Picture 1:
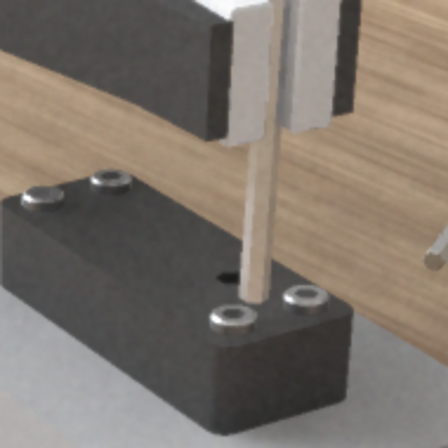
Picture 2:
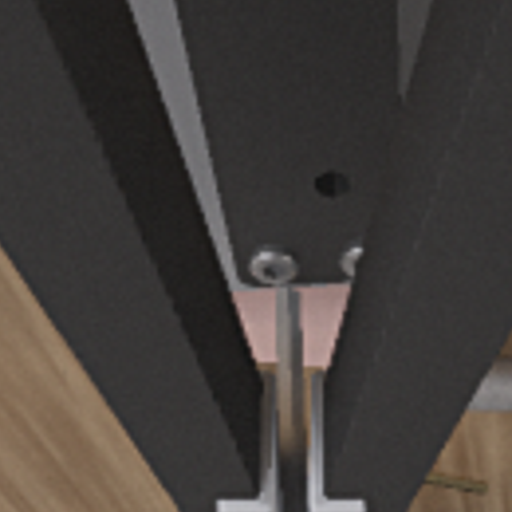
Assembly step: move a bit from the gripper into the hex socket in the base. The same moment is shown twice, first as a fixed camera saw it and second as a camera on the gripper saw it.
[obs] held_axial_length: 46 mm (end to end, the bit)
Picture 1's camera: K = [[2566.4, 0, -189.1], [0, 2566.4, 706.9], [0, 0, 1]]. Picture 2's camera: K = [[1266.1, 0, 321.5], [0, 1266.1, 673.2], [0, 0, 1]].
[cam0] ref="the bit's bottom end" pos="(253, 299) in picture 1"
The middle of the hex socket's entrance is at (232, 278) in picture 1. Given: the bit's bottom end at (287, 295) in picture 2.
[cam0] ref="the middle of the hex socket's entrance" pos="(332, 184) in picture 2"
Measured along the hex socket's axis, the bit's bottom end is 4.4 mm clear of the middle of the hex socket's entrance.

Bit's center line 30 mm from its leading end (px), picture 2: (294, 486)
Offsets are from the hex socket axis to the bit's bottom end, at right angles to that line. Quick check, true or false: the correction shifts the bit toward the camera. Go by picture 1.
False
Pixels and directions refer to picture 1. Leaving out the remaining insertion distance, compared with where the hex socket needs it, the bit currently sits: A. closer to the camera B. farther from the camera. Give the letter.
A
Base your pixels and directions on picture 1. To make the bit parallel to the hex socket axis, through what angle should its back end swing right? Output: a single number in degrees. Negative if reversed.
-1
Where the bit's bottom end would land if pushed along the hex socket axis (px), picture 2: (288, 269)
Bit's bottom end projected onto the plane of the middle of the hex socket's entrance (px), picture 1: (251, 328)
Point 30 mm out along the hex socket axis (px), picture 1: (243, 76)
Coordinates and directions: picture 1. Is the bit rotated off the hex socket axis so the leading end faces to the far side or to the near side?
Near side
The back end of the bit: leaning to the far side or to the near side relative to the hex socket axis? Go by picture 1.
Far side
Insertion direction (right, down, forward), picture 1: [0.04, 0.83, 0.56]
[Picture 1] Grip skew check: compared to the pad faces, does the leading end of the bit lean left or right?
Left
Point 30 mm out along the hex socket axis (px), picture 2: (333, 389)
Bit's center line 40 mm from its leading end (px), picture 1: (275, 8)
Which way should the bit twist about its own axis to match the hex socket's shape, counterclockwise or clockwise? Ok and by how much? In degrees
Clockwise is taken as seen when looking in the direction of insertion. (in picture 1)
Can't tell exactly from this view: somewhere between 16° clockwise and 19° counterclockwise. A closer look or another angle would help.
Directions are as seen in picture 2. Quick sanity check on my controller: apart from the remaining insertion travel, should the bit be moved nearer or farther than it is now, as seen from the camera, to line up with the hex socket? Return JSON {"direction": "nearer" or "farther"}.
{"direction": "nearer"}
